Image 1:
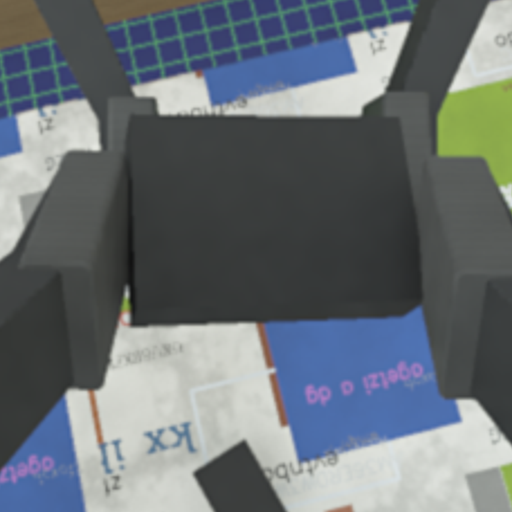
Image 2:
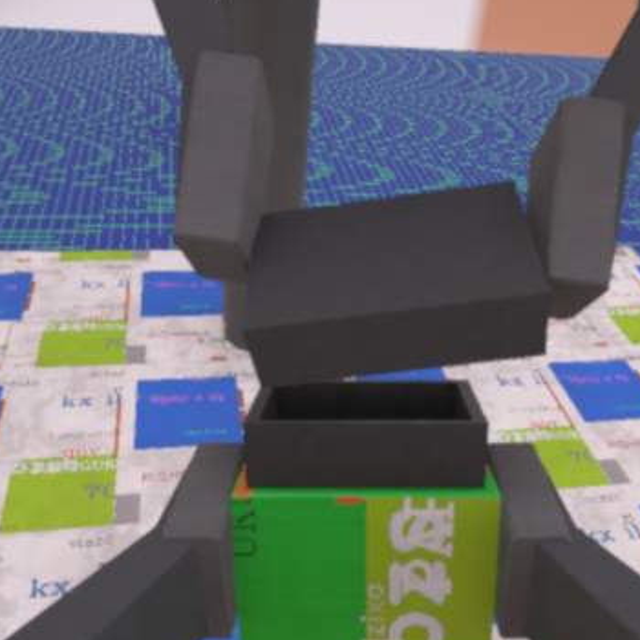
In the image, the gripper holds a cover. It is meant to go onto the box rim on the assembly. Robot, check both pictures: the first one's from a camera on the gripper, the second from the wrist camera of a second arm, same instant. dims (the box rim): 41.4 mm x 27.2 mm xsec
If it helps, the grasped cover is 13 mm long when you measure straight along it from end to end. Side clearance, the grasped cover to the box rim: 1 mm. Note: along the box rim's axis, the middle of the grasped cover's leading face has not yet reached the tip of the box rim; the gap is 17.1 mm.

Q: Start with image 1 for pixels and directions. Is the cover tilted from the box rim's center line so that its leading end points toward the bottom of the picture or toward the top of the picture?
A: Down
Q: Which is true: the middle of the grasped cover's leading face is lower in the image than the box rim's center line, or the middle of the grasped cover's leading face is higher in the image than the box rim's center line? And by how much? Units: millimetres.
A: 3.1 mm higher
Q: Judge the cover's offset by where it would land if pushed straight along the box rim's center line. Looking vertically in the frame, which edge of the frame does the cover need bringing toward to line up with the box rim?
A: The bottom edge
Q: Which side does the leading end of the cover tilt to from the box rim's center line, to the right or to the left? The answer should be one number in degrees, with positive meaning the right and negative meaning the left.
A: -7
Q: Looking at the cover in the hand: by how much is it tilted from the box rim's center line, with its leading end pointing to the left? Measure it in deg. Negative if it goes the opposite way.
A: +7
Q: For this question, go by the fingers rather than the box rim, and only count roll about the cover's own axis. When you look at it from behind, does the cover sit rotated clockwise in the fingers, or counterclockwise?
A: counterclockwise
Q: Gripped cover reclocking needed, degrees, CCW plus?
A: -6°
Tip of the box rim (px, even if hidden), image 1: (280, 230)
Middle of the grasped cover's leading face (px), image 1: (261, 230)
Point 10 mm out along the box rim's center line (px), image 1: (286, 240)
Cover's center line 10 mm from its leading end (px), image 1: (274, 211)
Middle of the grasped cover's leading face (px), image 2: (395, 310)
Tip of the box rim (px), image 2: (365, 399)
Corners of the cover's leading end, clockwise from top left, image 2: (271, 273), (513, 242), (546, 356), (261, 389)
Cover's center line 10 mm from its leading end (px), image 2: (389, 263)
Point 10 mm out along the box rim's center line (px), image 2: (365, 346)
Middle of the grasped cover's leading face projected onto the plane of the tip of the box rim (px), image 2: (394, 404)
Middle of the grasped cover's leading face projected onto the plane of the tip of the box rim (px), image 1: (252, 214)
